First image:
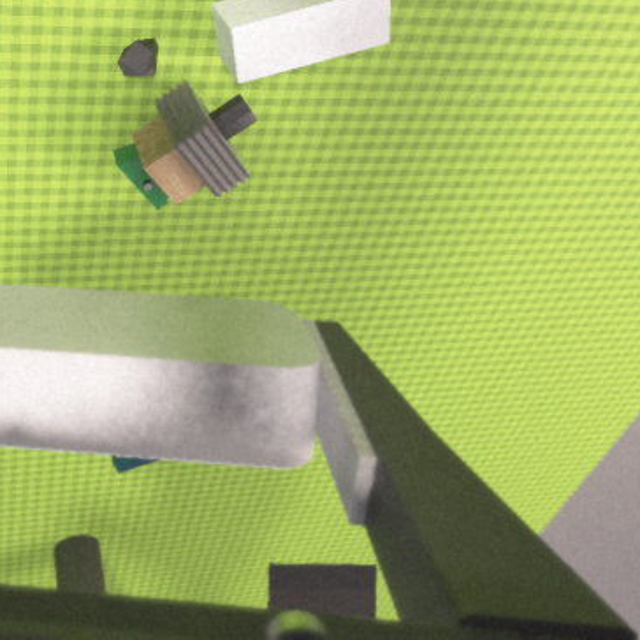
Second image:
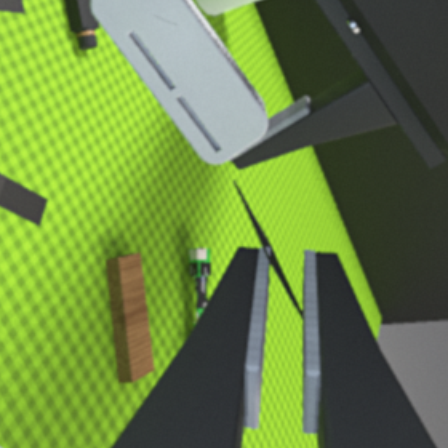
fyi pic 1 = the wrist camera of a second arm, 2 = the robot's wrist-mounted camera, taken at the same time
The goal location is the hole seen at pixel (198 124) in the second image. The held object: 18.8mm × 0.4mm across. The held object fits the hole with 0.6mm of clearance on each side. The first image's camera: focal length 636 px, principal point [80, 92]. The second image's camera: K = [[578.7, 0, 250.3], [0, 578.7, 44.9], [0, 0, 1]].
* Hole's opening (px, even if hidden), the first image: [209, 398]
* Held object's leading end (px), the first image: [322, 564]
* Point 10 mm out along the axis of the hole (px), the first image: [206, 451]
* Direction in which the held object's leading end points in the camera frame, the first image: [0.04, -1.00, 0.06]
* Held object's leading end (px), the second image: [251, 210]
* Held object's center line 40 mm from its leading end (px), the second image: [286, 288]
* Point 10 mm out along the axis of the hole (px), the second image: [196, 135]
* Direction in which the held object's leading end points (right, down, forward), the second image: [-0.16, -0.08, 0.98]
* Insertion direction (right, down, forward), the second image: [-0.03, -0.17, 0.99]
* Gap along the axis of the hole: 26.6 mm
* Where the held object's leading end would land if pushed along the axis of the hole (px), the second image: [248, 170]
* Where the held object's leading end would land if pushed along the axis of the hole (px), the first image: [333, 418]

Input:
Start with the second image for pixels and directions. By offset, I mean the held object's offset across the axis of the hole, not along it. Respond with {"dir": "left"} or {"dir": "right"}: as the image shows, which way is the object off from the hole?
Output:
{"dir": "right"}

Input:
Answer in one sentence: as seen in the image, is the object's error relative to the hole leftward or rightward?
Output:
Its error is rightward.

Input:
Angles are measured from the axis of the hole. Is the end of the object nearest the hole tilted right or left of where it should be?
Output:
left

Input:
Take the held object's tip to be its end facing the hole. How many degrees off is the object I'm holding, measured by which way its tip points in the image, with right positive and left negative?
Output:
-7°

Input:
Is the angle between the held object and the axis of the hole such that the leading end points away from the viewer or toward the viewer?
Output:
Away

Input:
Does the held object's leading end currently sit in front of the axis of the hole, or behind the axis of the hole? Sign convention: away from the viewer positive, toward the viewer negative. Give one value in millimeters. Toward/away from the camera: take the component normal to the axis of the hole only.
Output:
14.0

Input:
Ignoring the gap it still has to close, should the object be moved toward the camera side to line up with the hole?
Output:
Yes

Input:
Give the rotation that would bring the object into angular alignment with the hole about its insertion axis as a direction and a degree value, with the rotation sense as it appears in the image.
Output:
anticlockwise 7 deg

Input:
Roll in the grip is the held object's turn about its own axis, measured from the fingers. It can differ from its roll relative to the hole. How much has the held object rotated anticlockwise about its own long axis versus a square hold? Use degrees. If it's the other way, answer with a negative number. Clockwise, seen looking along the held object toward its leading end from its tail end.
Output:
30

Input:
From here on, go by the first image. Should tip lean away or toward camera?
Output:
toward

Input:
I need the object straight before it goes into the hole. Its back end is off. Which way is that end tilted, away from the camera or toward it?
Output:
Toward the camera.
